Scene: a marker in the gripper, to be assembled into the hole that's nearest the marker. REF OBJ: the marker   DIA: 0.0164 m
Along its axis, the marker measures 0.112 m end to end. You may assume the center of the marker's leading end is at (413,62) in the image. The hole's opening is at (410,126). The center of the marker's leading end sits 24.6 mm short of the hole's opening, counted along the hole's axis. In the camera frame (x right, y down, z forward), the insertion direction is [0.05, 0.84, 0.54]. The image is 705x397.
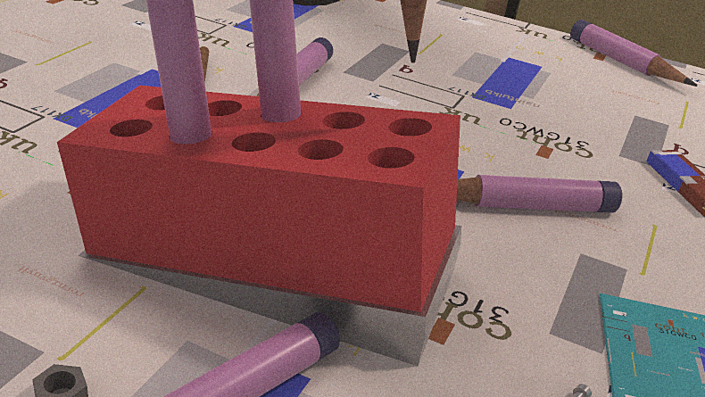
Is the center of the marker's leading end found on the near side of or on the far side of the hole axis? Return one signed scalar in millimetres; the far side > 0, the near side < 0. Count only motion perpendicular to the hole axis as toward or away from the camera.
4.0

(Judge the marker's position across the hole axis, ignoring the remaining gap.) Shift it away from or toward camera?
Toward
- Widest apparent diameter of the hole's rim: 44 px
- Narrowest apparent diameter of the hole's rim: 18 px
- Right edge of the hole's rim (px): (432,126)
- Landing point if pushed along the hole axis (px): (412,122)
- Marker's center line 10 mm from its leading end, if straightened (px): (413,36)
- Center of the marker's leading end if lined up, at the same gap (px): (410,65)
